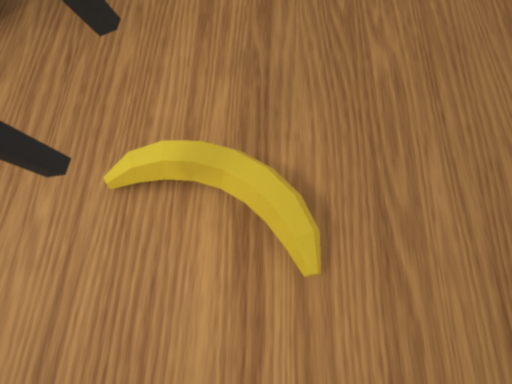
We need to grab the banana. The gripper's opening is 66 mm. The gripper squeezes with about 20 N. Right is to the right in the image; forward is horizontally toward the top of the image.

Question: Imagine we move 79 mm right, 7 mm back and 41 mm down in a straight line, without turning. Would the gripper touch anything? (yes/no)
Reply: no
